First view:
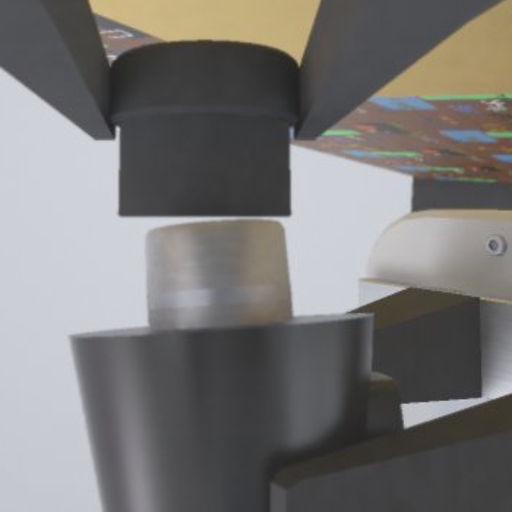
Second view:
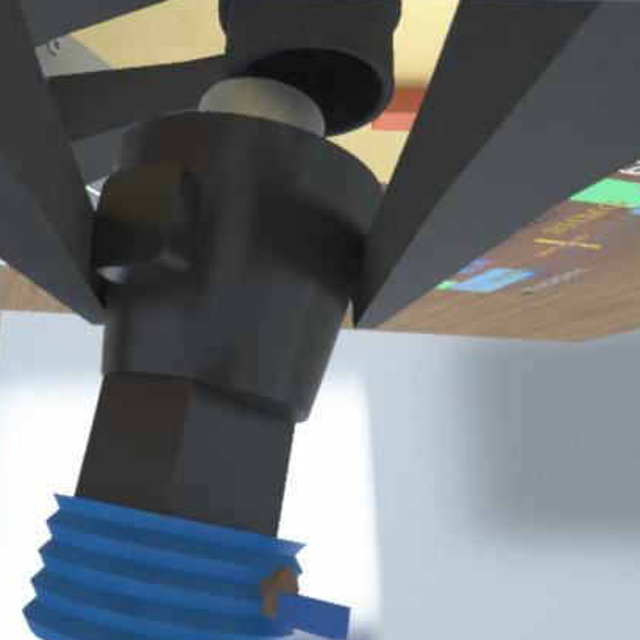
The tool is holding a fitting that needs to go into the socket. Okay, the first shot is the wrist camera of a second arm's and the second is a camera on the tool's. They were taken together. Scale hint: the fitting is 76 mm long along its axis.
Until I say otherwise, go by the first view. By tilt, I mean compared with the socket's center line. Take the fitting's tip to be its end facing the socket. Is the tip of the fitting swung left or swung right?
It's swung left.
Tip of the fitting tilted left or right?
Left
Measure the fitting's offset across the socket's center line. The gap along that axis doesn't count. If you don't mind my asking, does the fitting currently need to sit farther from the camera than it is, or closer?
farther
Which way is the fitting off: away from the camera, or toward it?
toward
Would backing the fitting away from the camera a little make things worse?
No
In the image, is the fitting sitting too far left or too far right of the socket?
Right
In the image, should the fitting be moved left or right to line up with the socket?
Left
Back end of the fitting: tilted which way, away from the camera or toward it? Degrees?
Toward the camera, 7°
